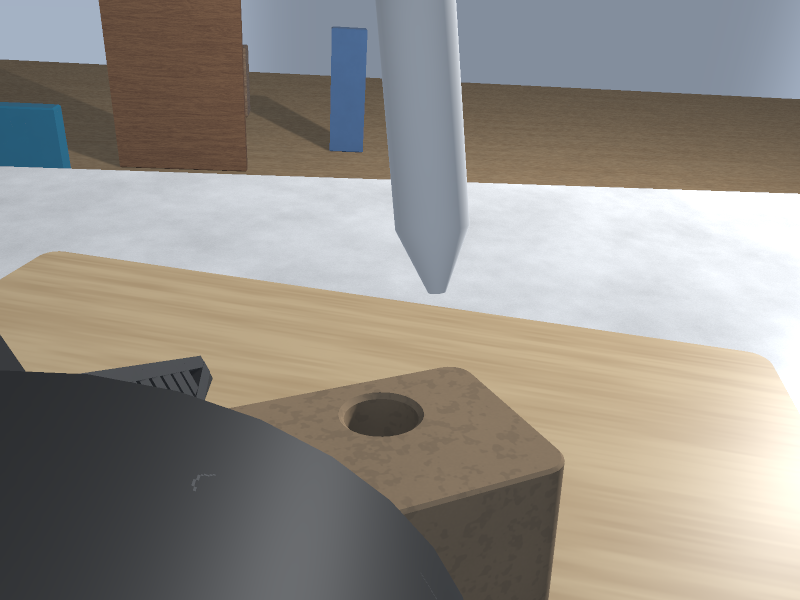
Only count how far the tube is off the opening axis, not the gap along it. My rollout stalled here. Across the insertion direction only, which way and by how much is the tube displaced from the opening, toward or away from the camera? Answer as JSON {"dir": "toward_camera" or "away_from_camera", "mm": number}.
{"dir": "toward_camera", "mm": 10.4}
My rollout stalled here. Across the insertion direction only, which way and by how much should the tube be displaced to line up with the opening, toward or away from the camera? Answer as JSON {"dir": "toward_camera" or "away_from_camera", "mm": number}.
{"dir": "away_from_camera", "mm": 10.4}
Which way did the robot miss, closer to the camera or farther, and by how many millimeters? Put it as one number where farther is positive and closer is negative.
-10.4 mm
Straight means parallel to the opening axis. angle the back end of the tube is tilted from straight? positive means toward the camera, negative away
-7°
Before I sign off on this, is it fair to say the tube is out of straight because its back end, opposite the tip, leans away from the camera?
Yes
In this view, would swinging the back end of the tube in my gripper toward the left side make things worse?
Yes
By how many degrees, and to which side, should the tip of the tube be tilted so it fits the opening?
6° to the left
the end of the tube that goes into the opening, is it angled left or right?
right
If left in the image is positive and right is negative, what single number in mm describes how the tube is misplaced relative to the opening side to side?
-13.8 mm
